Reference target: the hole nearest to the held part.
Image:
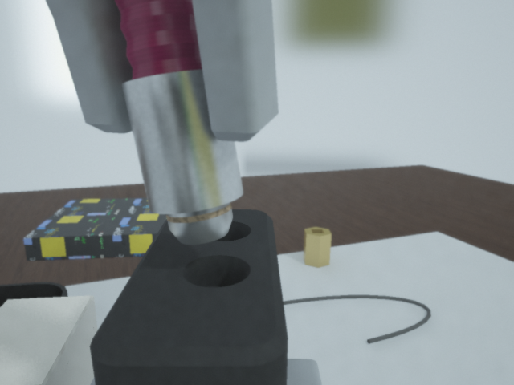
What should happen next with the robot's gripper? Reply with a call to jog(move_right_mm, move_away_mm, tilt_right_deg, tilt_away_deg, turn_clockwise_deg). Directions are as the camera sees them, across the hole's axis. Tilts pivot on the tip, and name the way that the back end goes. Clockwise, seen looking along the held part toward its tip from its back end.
jog(2.0, -2.0, 8, -5, 0)
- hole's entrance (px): (216, 270)
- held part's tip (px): (203, 235)
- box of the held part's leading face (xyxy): [179, 227, 228, 244]
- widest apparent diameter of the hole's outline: 68 px
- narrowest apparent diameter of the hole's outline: 32 px
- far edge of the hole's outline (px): (215, 255)
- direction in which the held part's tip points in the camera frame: [0.15, 0.96, 0.23]
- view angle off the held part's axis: 72.6°
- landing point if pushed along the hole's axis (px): (205, 265)
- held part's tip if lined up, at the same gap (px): (215, 239)
